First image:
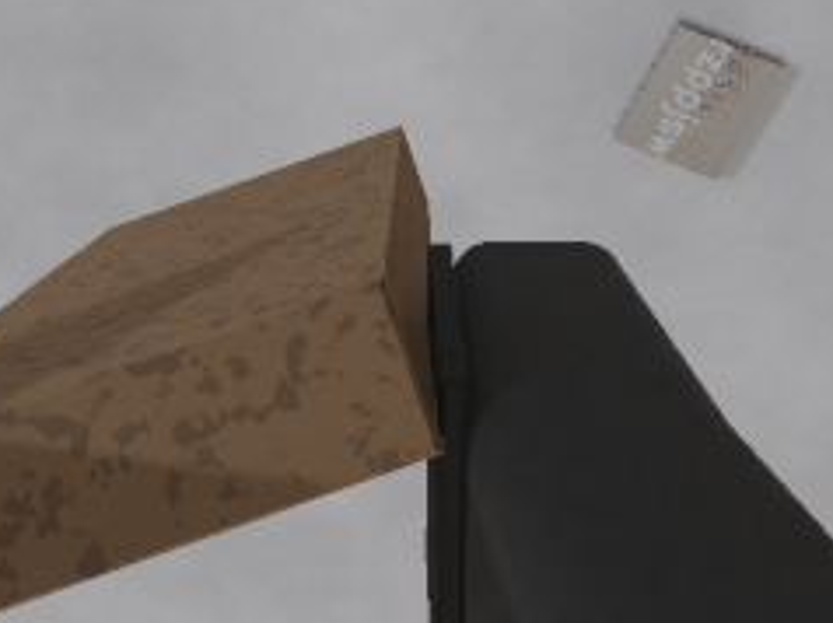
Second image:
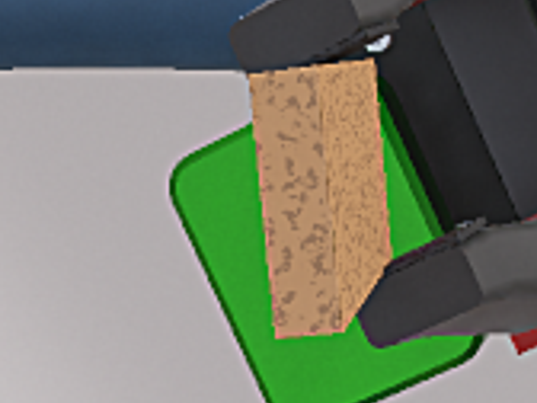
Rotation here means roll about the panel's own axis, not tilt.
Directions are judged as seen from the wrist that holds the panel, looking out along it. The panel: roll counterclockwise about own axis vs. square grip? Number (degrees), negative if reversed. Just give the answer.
19
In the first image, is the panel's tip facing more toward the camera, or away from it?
Away
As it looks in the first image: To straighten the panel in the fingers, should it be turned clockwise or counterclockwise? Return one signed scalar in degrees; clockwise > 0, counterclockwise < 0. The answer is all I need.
19
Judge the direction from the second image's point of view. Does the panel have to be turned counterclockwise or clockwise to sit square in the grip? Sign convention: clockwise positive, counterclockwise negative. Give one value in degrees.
-19
